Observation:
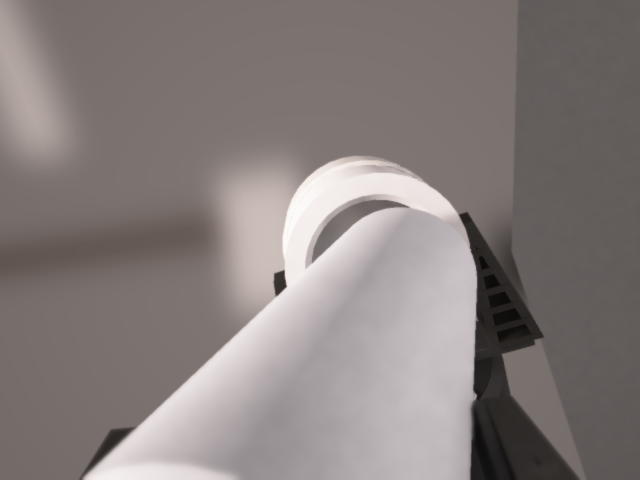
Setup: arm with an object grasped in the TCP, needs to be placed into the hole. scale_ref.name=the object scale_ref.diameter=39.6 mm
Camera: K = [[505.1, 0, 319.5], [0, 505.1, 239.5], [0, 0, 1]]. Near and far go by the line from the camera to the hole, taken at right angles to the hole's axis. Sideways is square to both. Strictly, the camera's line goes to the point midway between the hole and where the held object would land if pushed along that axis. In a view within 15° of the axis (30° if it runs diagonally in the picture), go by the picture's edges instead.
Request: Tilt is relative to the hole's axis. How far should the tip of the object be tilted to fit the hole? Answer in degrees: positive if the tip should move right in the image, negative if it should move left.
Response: -17.5°
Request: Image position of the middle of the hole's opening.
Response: (378, 266)
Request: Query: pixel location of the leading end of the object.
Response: (401, 277)
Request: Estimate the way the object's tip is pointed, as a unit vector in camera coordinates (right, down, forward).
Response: [0.30, -0.25, 0.92]
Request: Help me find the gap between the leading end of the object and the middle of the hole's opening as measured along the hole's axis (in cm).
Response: 1.18 cm
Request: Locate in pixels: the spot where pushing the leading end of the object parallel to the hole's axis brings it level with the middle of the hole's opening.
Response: (394, 265)
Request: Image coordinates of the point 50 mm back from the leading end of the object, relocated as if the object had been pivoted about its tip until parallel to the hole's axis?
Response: (454, 361)
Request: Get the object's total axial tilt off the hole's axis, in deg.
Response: 19.3°
